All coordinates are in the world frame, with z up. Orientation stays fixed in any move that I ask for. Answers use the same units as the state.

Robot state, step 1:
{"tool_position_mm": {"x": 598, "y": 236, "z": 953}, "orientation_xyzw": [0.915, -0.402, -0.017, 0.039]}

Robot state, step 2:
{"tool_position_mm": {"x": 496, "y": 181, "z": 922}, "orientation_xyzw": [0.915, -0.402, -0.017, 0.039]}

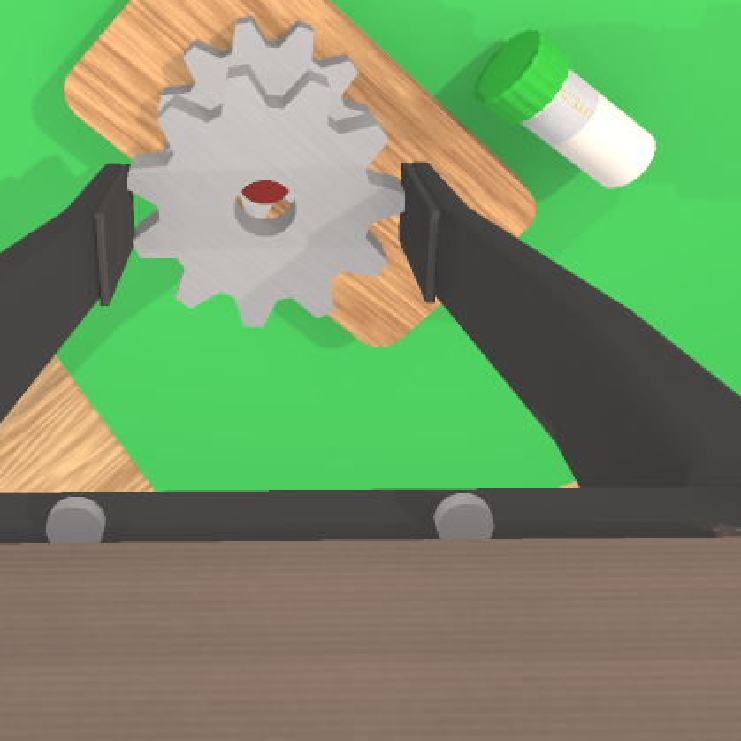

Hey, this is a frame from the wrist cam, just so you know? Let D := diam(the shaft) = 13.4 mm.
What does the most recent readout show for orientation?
[0.915, -0.402, -0.017, 0.039]
